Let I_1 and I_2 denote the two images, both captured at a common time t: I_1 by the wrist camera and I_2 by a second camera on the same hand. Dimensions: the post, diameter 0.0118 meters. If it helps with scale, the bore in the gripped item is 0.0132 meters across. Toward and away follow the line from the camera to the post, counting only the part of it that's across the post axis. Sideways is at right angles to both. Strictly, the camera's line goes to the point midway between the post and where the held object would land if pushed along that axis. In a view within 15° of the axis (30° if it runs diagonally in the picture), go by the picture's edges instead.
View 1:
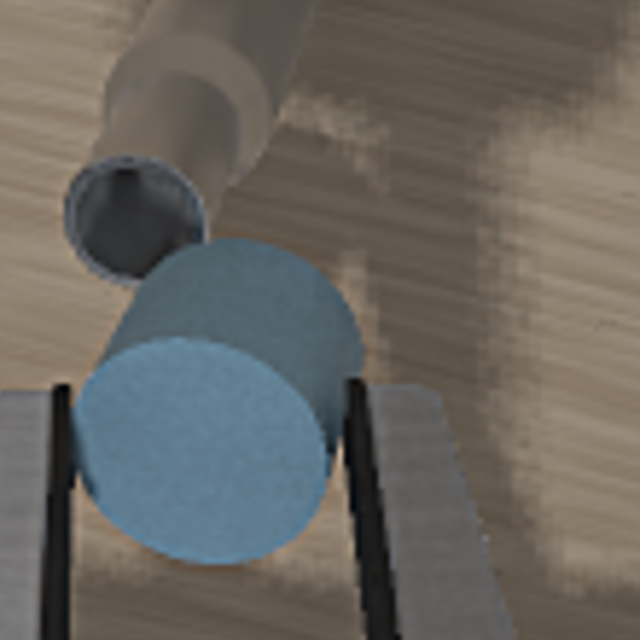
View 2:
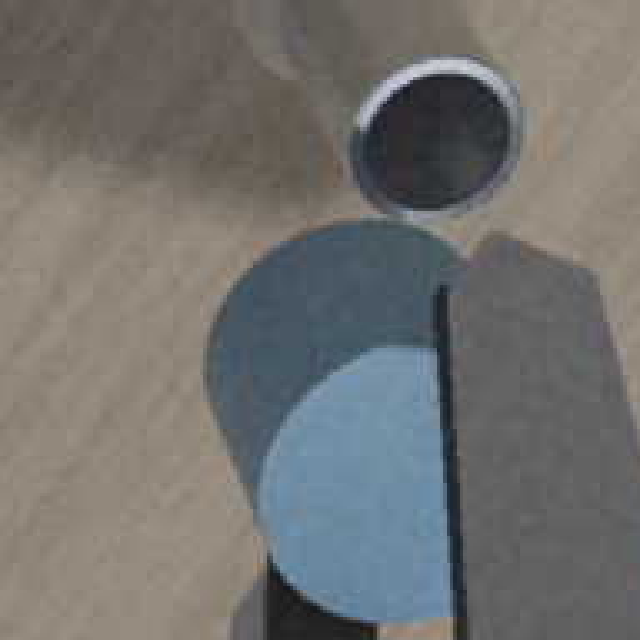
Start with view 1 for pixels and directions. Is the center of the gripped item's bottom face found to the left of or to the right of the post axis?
Right
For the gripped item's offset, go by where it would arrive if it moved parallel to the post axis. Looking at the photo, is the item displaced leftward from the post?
No
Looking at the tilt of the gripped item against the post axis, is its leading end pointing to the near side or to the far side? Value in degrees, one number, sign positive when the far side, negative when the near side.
-3
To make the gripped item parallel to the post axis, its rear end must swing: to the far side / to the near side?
Near side
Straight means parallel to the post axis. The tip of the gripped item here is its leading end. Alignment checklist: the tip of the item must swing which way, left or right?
left
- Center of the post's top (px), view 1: [133, 223]
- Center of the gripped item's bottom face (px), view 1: [244, 345]
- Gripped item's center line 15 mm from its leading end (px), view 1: [198, 452]
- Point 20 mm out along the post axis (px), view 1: [78, 340]
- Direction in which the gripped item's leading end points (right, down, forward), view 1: [0.24, -0.51, 0.83]
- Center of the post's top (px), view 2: [437, 142]
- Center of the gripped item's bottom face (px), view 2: [349, 354]
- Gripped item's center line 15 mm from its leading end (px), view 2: [417, 481]
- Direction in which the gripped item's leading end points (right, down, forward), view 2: [-0.25, -0.49, 0.84]
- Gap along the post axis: 11.0 mm
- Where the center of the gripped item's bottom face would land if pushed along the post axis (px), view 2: [307, 263]
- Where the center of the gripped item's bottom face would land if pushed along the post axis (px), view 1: [264, 281]
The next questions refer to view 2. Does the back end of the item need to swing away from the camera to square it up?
Yes
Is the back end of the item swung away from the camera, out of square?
No
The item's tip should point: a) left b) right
b
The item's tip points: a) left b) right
a
